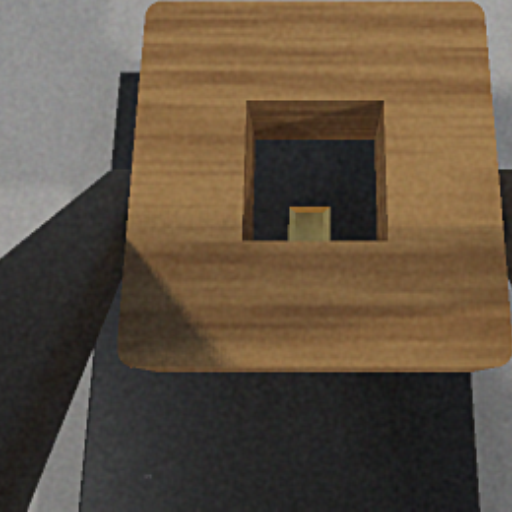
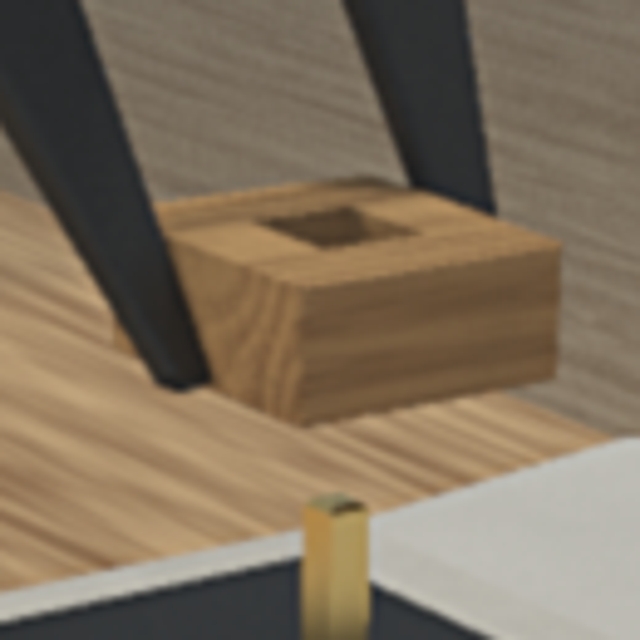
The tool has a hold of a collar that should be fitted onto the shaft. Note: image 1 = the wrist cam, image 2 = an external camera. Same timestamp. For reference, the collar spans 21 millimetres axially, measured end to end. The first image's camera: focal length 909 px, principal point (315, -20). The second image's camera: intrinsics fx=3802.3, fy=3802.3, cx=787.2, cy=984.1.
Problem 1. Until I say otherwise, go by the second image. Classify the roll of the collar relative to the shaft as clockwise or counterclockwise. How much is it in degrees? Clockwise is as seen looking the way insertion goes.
0°

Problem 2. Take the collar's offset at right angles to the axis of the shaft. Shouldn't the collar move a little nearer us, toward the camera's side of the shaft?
No

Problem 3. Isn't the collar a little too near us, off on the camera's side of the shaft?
Yes

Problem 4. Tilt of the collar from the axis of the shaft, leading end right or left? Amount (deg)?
0°
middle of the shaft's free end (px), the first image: (309, 226)
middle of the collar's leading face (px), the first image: (315, 199)
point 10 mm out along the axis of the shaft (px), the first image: (309, 216)
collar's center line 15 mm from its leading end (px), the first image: (315, 178)
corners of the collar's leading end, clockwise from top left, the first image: (167, 50), (462, 50), (486, 372), (143, 372)
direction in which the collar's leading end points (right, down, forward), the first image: [0.00, 0.42, 0.91]
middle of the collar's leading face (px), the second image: (335, 362)
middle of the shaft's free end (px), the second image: (336, 498)
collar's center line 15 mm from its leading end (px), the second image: (336, 265)
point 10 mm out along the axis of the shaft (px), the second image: (337, 436)
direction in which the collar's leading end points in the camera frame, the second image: [-0.07, 0.90, 0.43]
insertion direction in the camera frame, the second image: [-0.06, 0.90, 0.43]
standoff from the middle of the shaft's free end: 21.7 mm
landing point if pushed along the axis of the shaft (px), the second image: (333, 500)
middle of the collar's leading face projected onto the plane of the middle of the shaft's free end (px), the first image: (315, 224)

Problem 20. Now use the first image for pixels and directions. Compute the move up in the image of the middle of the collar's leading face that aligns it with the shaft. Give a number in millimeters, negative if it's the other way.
-0.4
